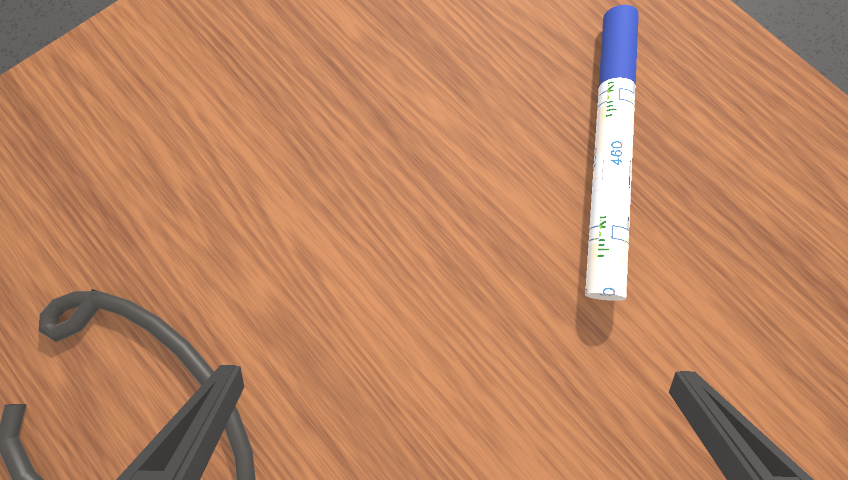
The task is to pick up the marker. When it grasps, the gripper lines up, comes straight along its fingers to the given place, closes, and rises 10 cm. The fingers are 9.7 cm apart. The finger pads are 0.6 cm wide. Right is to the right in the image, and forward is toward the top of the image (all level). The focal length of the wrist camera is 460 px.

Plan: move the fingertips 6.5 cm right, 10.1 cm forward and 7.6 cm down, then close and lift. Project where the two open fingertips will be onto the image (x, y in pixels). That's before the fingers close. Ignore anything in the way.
(476, 131) and (694, 135)

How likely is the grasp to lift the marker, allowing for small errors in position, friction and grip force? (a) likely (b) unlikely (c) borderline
c

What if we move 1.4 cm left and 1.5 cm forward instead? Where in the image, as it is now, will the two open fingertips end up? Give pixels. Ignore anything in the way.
(187, 306) and (602, 313)

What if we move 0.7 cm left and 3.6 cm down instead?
(263, 371) and (584, 375)
